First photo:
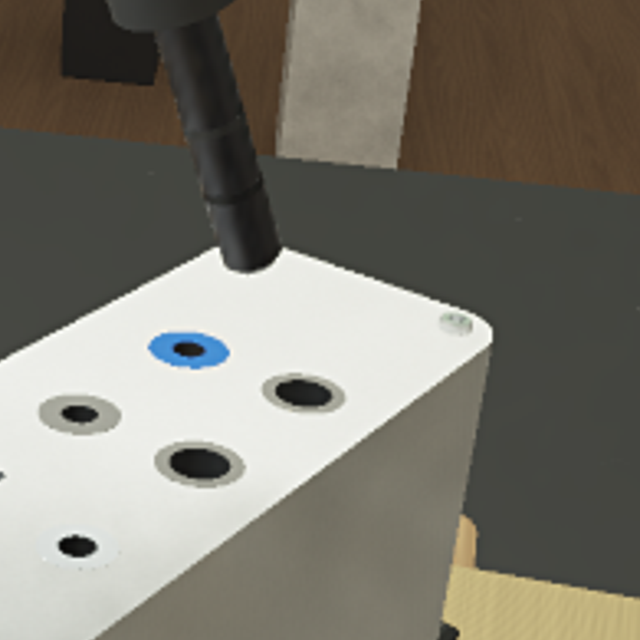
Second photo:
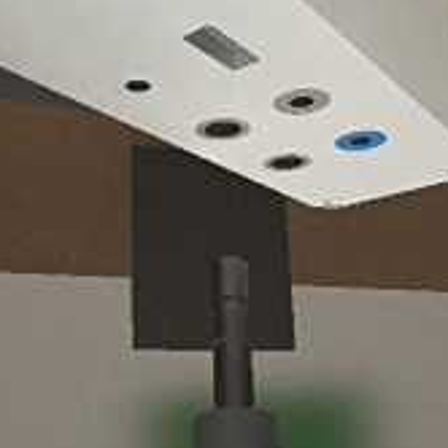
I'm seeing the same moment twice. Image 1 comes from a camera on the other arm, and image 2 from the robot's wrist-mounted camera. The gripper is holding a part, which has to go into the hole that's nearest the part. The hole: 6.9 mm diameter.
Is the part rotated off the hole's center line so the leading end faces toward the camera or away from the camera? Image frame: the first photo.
Away
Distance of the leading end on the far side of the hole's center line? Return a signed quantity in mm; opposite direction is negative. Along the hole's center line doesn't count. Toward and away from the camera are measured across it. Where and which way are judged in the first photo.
1.6
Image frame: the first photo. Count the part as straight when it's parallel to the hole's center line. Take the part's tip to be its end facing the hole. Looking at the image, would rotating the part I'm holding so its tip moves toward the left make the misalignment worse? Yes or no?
No
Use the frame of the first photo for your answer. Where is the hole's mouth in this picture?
(199, 464)
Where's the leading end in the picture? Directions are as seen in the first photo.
(254, 262)
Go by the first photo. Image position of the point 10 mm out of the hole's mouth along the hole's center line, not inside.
(207, 383)
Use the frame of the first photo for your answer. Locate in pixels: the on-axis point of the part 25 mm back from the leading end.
(192, 45)
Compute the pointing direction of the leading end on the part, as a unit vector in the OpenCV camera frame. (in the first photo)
[0.24, 0.76, 0.61]
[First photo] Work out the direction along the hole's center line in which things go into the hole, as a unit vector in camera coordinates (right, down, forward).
[-0.09, 0.85, 0.51]
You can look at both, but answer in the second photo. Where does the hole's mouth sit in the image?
(222, 129)
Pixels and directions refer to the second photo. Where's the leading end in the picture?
(228, 261)
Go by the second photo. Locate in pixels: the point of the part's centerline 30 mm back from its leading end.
(235, 424)
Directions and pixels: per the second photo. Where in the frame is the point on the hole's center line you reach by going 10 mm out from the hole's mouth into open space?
(225, 181)
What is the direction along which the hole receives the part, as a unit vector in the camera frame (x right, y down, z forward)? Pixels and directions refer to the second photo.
[-0.04, -0.96, 0.27]
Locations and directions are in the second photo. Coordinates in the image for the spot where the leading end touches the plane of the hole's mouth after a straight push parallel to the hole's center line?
(222, 138)
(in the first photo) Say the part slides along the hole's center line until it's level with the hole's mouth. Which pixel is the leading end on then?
(233, 460)
